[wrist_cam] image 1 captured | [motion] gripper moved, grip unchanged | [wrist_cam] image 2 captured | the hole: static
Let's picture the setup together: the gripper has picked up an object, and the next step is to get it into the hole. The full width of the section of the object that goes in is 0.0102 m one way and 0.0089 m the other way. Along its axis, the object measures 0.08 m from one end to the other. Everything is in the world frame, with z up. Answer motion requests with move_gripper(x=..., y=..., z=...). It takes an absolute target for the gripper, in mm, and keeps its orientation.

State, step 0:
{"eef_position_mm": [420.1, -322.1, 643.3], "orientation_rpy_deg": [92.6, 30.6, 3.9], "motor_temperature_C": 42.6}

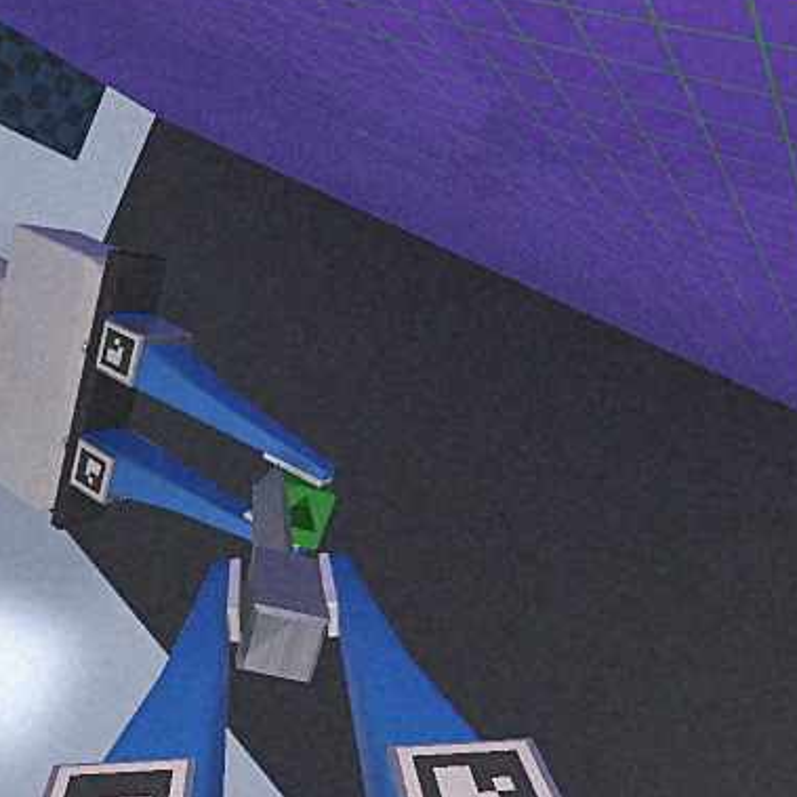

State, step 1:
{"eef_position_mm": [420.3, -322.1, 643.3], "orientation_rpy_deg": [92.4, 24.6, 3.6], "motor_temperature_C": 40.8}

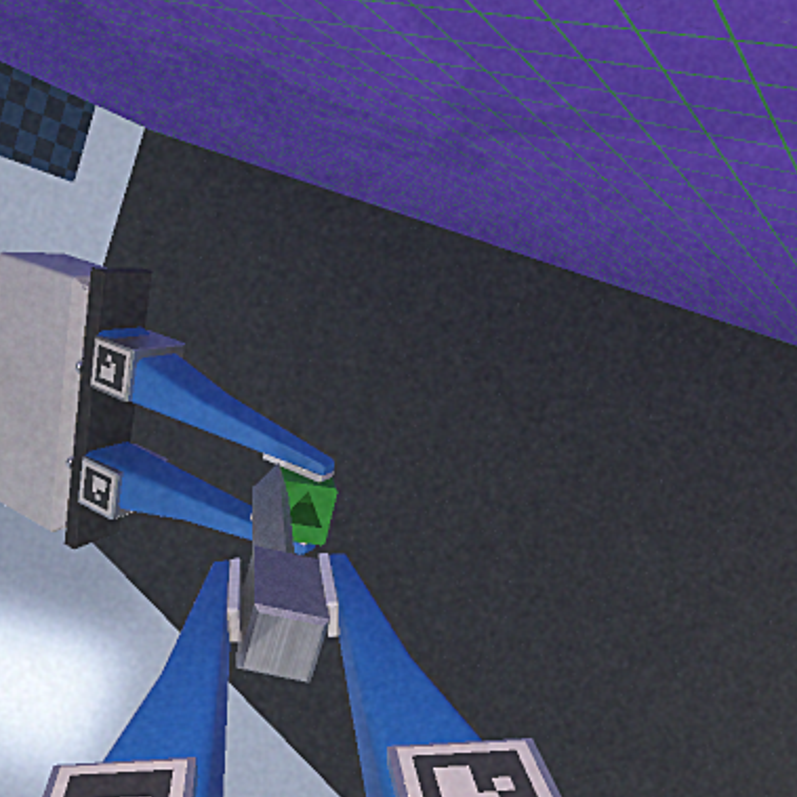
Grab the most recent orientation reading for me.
[92.4, 24.6, 3.6]

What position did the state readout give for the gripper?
[420.3, -322.1, 643.3]
